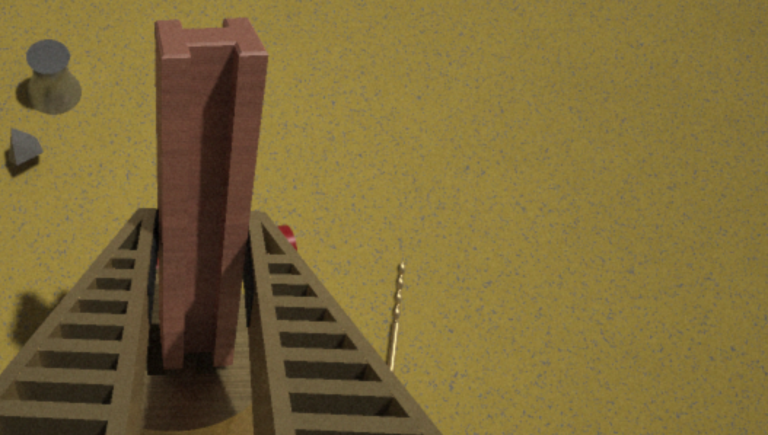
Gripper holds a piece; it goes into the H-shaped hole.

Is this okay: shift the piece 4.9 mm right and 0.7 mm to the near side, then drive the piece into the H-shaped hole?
No. That move goes the wrong way. Swing the piece's rear end 2° right, pivoting on its tip. Move the piece 4.9 mm left and 0.7 mm to the near side. Then slide it straight in.
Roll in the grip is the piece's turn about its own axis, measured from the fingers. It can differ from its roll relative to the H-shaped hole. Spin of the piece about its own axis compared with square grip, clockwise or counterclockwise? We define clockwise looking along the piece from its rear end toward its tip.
Counterclockwise
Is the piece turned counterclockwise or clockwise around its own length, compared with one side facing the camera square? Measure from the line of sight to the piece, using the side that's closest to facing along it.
Counterclockwise
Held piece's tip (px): (194, 342)
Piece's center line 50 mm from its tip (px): (199, 222)
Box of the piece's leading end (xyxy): [161, 318, 229, 368]
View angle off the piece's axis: 41°
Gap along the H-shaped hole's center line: 2.7 mm
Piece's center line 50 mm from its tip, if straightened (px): (207, 222)
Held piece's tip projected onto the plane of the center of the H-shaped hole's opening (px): (193, 347)
